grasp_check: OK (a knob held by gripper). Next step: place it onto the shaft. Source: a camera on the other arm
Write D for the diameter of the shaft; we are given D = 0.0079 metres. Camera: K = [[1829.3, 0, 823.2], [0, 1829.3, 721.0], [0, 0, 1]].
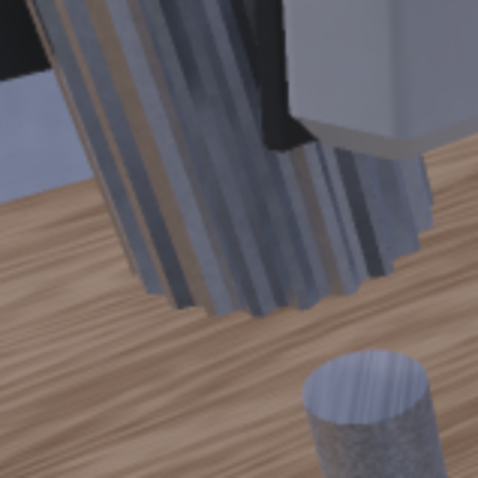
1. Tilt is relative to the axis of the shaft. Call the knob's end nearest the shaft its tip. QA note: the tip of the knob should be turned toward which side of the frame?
Left
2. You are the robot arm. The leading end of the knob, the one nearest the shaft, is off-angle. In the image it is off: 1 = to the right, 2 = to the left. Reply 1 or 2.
1
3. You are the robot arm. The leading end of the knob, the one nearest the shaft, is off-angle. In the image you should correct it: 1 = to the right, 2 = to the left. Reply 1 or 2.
2
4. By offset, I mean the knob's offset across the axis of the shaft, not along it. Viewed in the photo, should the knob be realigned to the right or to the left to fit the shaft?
Right
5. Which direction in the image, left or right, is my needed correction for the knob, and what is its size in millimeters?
Right, 2.5 mm
